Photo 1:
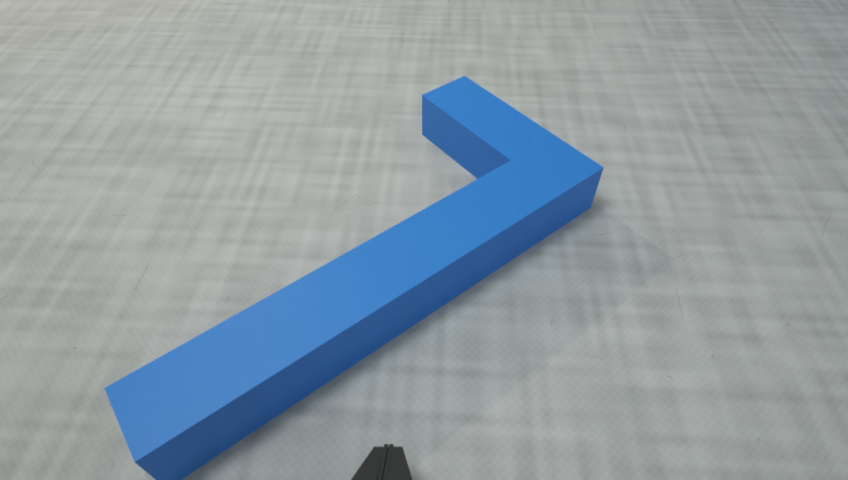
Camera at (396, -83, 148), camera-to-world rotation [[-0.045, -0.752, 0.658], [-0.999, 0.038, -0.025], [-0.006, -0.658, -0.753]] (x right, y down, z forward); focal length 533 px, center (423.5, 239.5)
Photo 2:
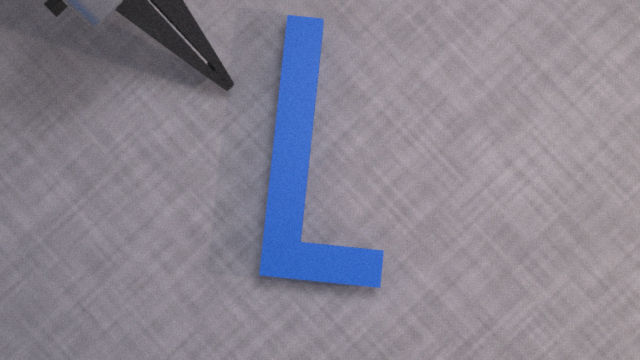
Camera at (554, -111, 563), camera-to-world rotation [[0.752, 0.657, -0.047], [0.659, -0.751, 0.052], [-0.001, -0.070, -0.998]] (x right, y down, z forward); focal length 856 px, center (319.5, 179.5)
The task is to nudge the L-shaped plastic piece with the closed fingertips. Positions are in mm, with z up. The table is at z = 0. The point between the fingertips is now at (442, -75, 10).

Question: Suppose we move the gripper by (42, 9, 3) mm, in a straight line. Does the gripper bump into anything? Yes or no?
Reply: Yes

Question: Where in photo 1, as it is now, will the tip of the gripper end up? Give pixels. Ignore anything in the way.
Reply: (355, 318)
